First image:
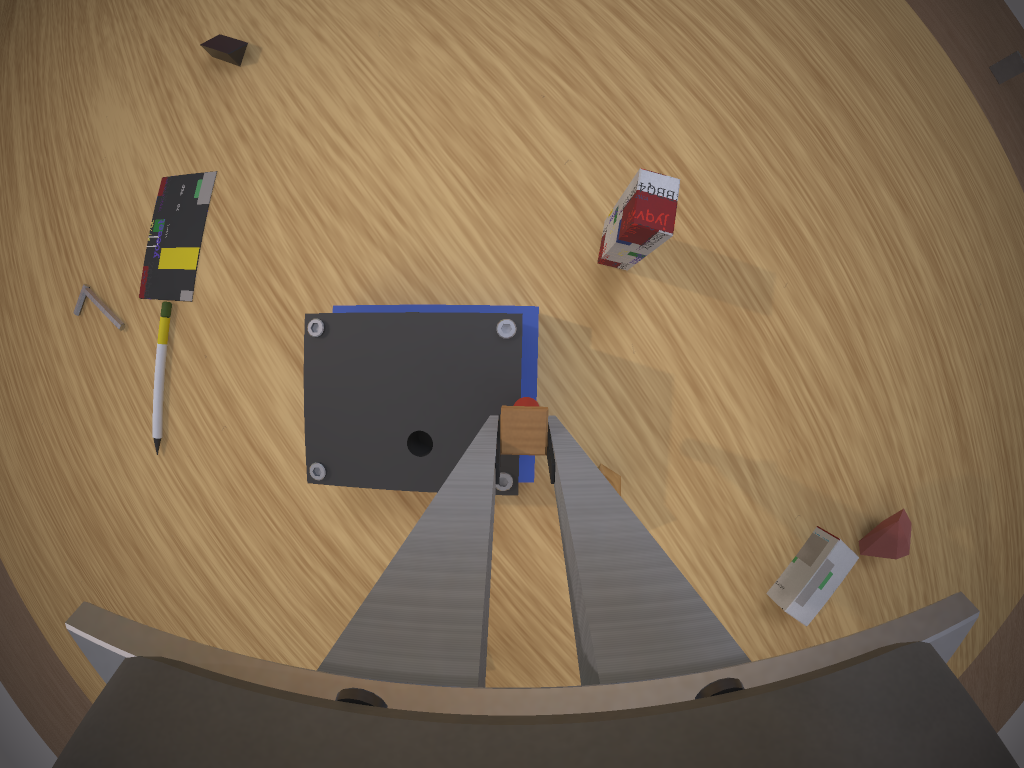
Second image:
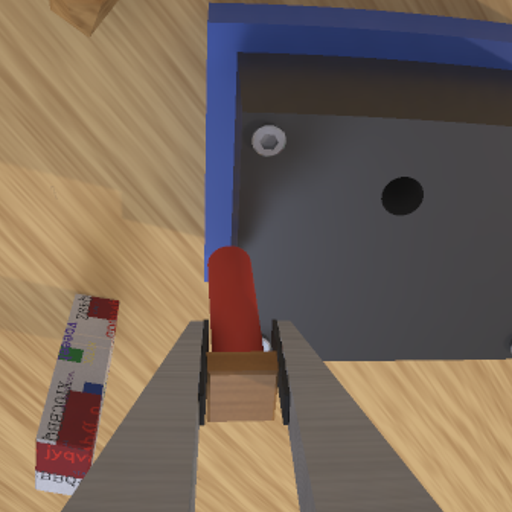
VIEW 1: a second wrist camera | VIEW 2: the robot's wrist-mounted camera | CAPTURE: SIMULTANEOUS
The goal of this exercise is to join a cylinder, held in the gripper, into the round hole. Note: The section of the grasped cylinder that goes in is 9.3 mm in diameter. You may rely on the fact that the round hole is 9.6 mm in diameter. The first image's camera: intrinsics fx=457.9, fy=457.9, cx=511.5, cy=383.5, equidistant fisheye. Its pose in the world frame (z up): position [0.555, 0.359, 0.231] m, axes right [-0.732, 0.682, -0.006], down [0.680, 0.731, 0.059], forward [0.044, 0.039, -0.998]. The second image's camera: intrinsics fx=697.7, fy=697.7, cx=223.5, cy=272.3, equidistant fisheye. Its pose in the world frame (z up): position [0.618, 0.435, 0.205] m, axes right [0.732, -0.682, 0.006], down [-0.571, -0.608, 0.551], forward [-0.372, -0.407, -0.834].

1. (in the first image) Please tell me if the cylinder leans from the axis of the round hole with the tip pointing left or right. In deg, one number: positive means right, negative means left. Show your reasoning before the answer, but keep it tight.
Tip at (526, 410)
30 mm back along its center line: (524, 424)
If it were straight, that would be at (529, 423)
The difference has a component of 4.4 px left
At about 3.73 px/mm, that's 4.4 / 3.73 = 1.2 mm
Its tail end leans asin(1.2 / 30) = 2° that way, so its tip points right
Final answer: 2
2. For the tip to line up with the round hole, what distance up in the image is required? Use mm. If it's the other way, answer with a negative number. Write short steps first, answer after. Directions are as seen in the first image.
Tip at (526, 410), round hole at (419, 443)
Gap along the axis ≈ 7.2 mm
Pushed straight in, it lands at (525, 408)
Its miss has a component of 36.2 px up in the image
Scale that way ≈ 2.81 px/mm
Offset = 36.2 / 2.81 = 12.9 mm
Final answer: -12.9
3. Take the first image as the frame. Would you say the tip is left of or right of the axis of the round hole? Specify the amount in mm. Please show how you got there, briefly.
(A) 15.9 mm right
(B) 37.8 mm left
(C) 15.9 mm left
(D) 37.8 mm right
Tip at (526, 410), round hole at (419, 443)
Gap along the axis ≈ 7.2 mm
Pushed straight in, it lands at (525, 408)
Its miss has a component of 106.9 px right
Scale that way ≈ 2.83 px/mm
Offset = 106.9 / 2.83 = 37.8 mm
Final answer: D
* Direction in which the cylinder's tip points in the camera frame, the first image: [0.05, -0.07, 1.00]
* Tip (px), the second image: (229, 264)
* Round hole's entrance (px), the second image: (402, 196)
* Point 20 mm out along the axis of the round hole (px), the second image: (425, 244)
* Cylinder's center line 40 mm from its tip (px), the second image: (241, 392)
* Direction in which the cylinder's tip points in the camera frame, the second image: [-0.05, -0.54, 0.84]
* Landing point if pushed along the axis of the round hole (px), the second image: (228, 247)
